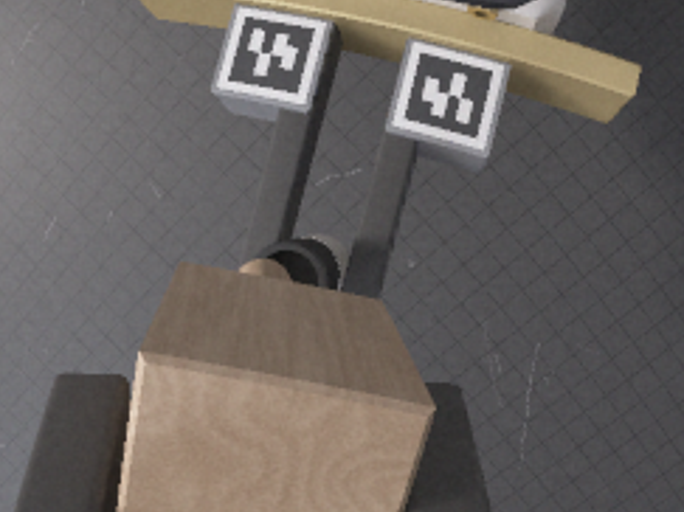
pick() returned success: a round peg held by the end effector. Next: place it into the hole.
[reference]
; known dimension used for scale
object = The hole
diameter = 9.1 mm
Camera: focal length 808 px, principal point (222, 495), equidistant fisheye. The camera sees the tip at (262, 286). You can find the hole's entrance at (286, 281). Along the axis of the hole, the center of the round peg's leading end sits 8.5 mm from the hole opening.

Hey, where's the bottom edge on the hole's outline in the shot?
(286, 313)

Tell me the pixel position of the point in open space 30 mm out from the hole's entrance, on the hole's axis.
(231, 307)

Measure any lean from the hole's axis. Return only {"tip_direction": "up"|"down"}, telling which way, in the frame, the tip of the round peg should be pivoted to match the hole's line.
{"tip_direction": "down"}

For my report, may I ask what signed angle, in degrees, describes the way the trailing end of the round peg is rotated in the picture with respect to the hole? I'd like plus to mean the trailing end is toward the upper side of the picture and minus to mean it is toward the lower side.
-7.9°

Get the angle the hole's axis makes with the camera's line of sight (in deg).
12.4

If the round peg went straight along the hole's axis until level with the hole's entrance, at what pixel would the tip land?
(276, 280)

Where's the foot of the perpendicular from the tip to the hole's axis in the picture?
(274, 287)

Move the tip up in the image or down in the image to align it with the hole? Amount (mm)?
0.1 mm down

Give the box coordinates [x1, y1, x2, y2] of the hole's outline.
[255, 250, 318, 312]

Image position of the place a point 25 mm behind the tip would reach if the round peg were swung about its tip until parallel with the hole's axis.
(208, 310)

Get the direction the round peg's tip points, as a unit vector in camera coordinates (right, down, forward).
[0.05, -0.48, 0.88]

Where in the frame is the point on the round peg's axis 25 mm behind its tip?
(262, 345)

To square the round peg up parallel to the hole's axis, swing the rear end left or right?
Left

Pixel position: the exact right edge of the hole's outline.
(318, 283)
